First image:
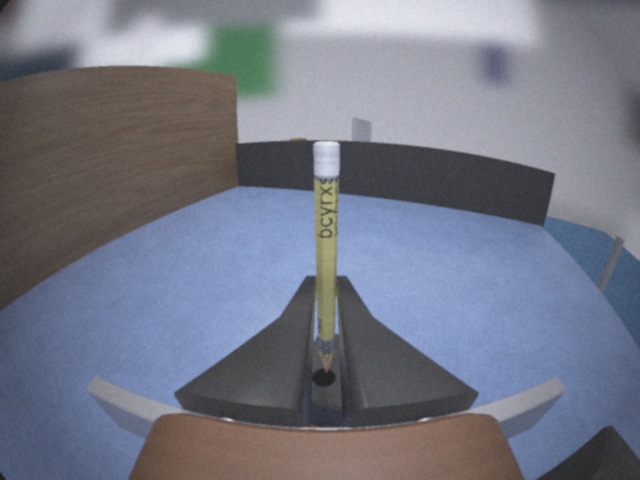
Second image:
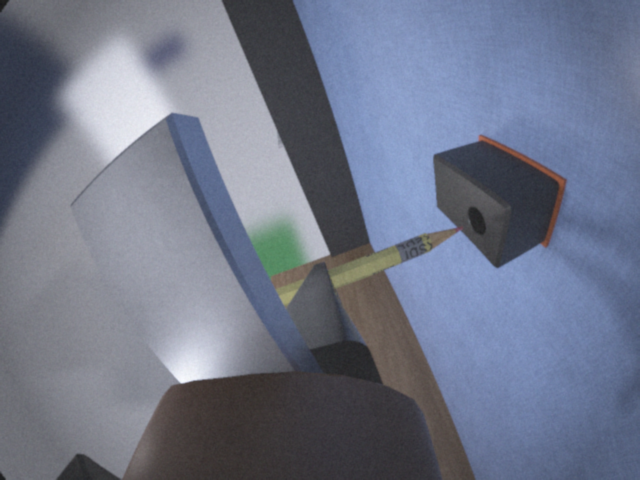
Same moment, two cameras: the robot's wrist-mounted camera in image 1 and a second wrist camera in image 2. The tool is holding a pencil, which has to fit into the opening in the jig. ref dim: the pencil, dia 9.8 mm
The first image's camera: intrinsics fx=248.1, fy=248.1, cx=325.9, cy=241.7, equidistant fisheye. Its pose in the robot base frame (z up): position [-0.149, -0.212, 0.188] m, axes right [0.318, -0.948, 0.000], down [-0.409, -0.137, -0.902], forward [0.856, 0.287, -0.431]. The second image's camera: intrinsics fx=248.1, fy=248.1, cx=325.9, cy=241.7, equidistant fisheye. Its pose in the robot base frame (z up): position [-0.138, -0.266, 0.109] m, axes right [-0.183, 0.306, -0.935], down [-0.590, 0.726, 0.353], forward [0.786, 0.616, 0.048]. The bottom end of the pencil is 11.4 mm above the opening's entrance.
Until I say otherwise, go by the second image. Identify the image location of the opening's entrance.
(476, 221)
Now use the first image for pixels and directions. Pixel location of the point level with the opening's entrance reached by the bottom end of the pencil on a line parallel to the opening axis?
(326, 380)
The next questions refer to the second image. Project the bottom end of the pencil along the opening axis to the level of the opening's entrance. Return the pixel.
(479, 220)
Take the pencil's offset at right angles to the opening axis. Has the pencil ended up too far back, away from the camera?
No
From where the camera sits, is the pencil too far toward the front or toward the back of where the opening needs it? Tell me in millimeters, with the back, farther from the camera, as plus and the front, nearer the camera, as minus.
-4 mm
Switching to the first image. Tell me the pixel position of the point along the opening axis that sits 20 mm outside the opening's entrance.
(323, 360)
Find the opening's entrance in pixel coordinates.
(323, 377)
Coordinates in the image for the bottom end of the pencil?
(326, 371)
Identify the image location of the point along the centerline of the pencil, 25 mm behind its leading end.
(326, 348)
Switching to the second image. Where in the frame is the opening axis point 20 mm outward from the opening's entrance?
(446, 234)
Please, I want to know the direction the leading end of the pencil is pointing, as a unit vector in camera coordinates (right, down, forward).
[0.93, -0.35, -0.05]
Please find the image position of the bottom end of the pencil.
(462, 227)
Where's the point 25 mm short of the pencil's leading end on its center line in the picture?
(420, 245)
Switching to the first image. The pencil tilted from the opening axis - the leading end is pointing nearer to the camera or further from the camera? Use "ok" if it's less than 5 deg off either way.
ok
